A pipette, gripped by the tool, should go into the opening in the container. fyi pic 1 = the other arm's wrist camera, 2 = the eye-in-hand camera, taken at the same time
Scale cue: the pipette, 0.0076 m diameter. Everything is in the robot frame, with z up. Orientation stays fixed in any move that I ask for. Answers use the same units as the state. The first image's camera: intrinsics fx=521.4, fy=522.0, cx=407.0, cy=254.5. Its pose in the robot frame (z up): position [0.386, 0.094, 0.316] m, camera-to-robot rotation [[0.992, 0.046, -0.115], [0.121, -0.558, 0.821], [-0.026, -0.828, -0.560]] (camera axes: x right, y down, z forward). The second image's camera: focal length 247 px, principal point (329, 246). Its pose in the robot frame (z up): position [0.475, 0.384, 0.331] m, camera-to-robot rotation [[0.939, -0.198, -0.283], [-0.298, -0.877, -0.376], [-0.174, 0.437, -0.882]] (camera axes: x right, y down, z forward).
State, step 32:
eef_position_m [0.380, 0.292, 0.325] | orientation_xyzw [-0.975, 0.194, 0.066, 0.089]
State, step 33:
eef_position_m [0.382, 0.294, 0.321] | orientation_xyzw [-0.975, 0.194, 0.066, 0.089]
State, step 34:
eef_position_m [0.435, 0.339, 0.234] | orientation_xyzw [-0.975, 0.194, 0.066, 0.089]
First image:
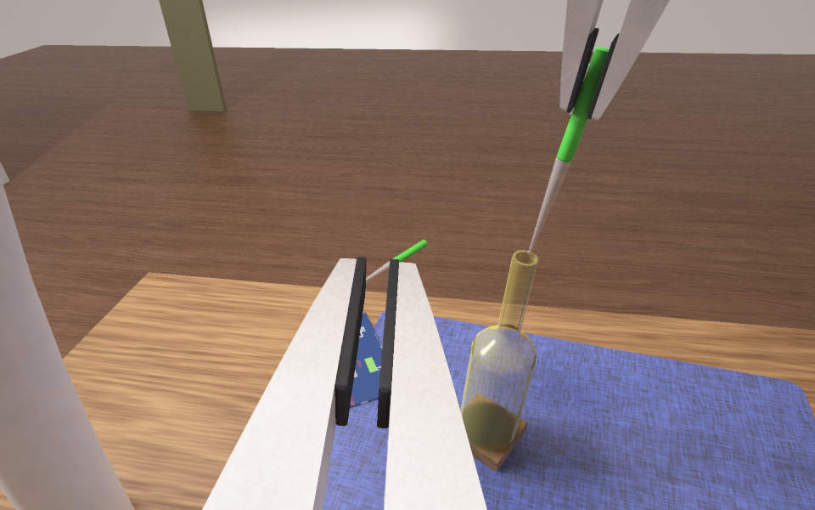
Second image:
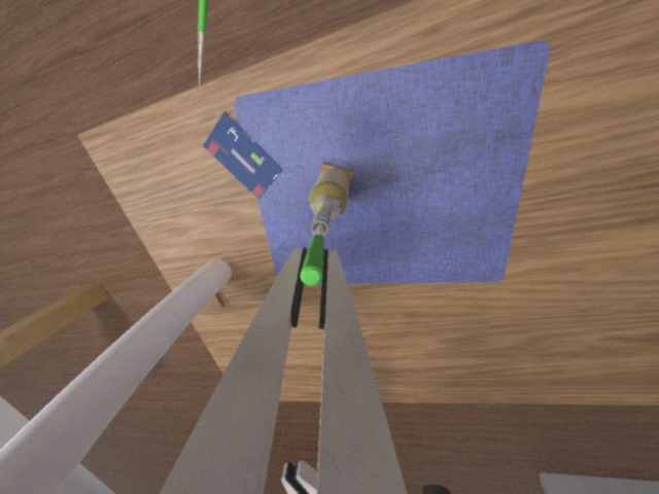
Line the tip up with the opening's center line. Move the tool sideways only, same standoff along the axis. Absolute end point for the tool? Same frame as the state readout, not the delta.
[0.433, 0.335, 0.234]

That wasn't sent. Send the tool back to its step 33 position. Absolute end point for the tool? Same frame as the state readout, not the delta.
[0.382, 0.294, 0.321]
